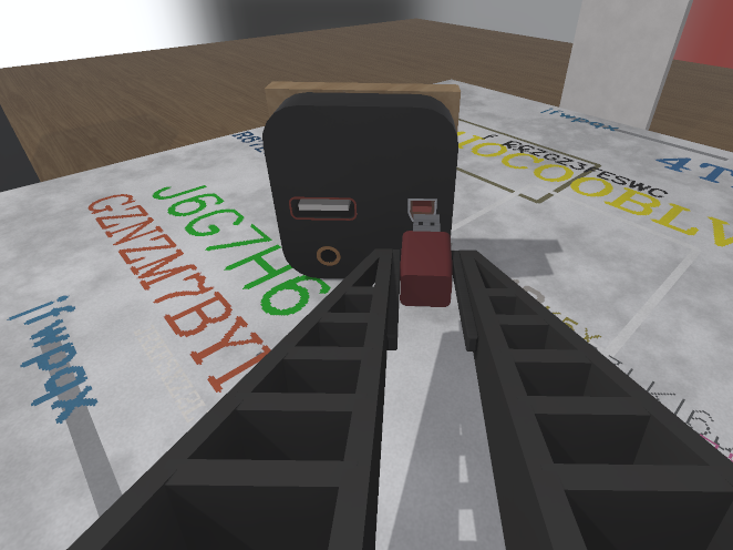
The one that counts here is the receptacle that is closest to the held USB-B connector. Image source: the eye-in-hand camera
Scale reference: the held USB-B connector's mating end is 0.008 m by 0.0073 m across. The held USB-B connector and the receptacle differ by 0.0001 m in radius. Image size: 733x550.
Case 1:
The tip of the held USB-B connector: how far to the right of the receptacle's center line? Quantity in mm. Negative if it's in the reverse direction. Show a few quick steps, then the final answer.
Leading end at (426, 223), receptacle at (422, 210)
Gap along the axis ≈ 9.8 mm
Pushed straight in, it lands at (425, 208)
Its miss has a component of 3.3 px right
Scale that way ≈ 2.98 px/mm
Offset = 3.3 / 2.98 = 1.1 mm
Final answer: 1.1
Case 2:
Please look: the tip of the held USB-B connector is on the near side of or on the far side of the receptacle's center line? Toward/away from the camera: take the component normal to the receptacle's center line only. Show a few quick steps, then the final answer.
Leading end at (426, 223), receptacle at (422, 210)
Gap along the axis ≈ 9.8 mm
Pushed straight in, it lands at (425, 208)
Its miss has a component of 2.0 px to the near side
Scale that way ≈ 2.59 px/mm
Offset = 2.0 / 2.59 = 0.8 mm
Final answer: near side
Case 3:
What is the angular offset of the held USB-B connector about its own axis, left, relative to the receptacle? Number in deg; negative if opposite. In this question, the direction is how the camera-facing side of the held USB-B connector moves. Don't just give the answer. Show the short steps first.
Across its leading end, its midline runs from (413, 223) to (438, 224)
Matched to the receptacle, that would run from (413, 223) to (438, 224)
So it's rolled about 0°
Final answer: 0
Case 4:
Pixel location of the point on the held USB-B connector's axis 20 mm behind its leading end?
(425, 262)
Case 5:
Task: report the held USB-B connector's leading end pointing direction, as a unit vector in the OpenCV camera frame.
[0.04, -0.59, 0.81]
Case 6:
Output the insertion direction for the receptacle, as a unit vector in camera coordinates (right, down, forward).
[0.01, -0.57, 0.82]
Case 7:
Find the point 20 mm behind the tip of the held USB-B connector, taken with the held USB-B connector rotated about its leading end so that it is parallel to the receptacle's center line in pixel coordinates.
(428, 261)
